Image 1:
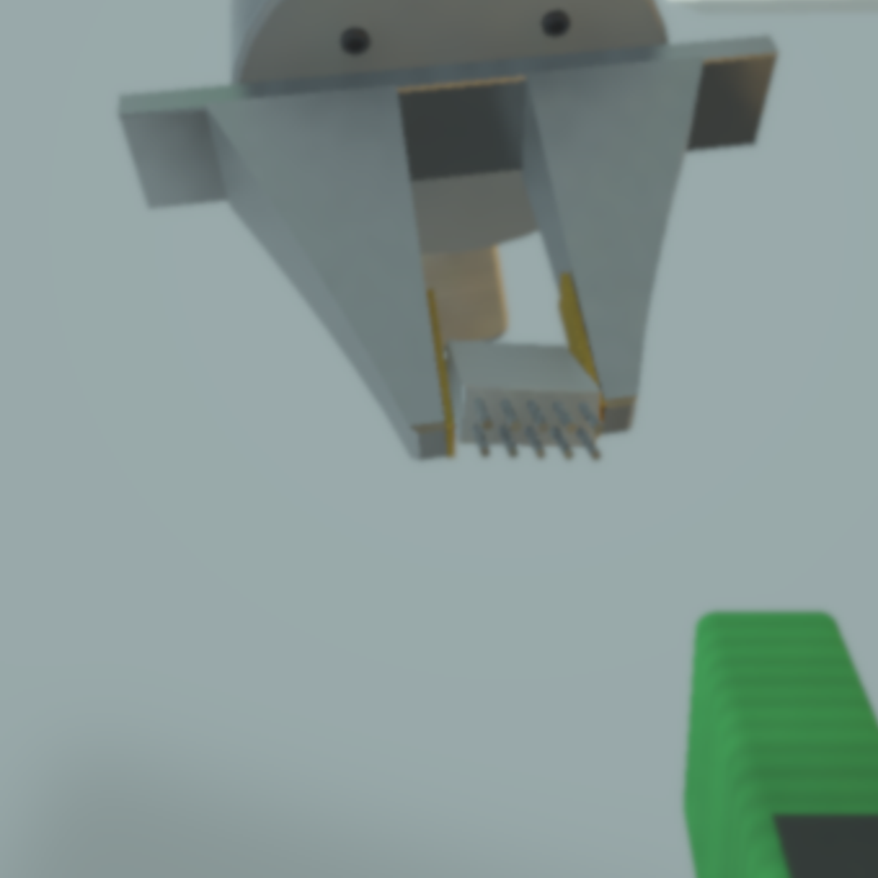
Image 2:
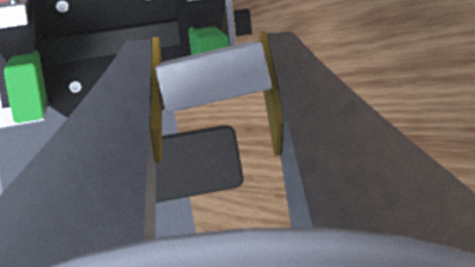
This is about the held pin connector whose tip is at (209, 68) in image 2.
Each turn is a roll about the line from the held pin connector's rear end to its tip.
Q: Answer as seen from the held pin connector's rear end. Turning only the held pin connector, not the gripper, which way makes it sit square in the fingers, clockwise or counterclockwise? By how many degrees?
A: Clockwise, 10°
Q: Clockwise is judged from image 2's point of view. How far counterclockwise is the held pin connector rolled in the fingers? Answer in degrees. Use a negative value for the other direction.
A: 10
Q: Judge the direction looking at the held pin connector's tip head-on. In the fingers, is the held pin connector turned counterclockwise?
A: No
